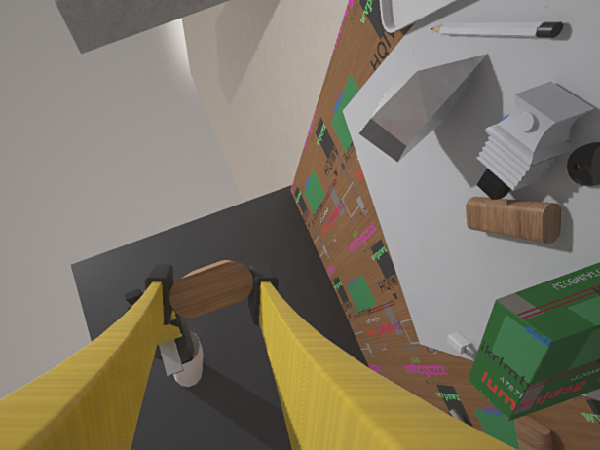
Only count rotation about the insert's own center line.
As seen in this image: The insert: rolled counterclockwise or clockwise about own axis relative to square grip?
counterclockwise
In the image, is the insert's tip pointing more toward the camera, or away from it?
away
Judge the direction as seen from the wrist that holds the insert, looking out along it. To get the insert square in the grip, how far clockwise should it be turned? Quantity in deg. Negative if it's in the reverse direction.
+20
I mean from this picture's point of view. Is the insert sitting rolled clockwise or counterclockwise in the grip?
counterclockwise
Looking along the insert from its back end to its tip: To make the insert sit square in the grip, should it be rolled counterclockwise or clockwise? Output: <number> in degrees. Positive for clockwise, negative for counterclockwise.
+20
